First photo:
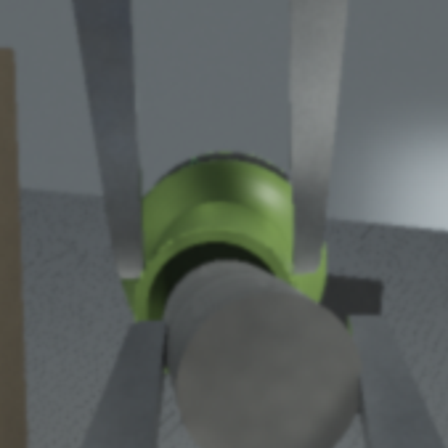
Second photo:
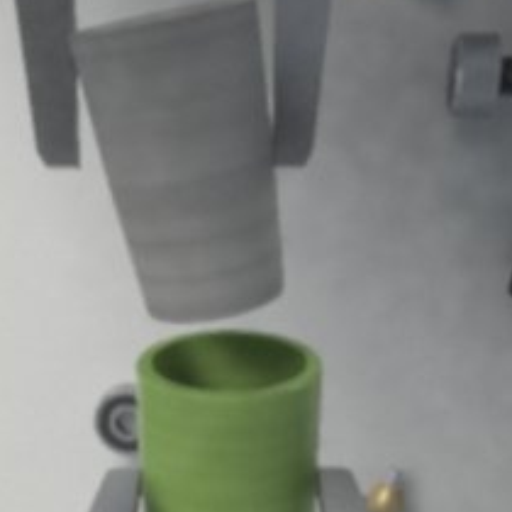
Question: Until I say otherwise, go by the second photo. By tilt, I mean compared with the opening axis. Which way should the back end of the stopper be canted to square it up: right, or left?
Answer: It should be canted right.
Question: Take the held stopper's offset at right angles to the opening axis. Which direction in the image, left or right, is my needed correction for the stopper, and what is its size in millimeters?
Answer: Right, 1.8 mm
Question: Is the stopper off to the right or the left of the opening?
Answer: It's off to the left.
